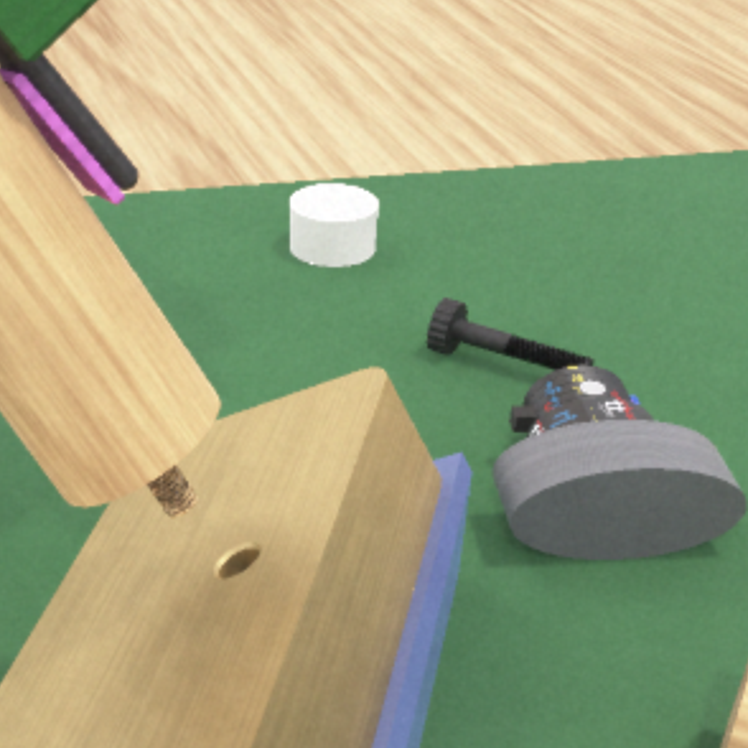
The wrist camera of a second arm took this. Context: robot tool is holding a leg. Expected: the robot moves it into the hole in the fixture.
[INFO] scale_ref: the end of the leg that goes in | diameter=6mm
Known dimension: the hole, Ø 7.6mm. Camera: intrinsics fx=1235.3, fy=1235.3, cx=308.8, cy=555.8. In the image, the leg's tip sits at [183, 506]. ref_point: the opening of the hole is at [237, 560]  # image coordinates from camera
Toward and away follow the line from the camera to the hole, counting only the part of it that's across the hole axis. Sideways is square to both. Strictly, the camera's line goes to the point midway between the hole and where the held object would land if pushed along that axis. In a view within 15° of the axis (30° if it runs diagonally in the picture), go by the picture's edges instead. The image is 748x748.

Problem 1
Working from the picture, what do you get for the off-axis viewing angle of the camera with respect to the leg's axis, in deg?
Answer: 65.4 degrees

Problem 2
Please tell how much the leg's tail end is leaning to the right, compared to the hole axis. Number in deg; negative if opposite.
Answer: -1.3

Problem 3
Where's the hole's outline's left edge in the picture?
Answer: [217, 573]

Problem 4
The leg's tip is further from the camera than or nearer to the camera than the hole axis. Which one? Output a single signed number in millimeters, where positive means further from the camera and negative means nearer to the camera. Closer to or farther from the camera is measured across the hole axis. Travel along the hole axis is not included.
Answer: 9.9

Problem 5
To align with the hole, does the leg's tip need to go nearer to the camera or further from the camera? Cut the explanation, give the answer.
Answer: nearer

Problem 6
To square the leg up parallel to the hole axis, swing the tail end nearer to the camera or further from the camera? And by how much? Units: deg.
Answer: further, 1.2 degrees

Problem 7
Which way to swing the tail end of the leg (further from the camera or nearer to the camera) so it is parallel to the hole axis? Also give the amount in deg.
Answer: further, 1.2 degrees

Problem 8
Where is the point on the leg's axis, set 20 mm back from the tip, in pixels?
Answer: [115, 410]

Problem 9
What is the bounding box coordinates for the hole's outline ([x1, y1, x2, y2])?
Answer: [216, 544, 257, 576]

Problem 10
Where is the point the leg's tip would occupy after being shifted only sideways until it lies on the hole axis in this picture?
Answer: [209, 518]

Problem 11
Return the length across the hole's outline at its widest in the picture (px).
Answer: 47 px

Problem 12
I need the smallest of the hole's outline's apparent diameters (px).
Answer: 21 px

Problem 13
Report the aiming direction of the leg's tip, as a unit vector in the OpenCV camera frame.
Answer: [0.48, 0.73, 0.50]

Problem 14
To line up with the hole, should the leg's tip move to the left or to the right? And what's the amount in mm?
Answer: right, 2.4 mm

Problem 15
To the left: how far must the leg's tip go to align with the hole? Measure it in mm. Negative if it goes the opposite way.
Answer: -2.4

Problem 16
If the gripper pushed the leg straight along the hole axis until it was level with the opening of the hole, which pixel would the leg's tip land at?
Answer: [209, 546]
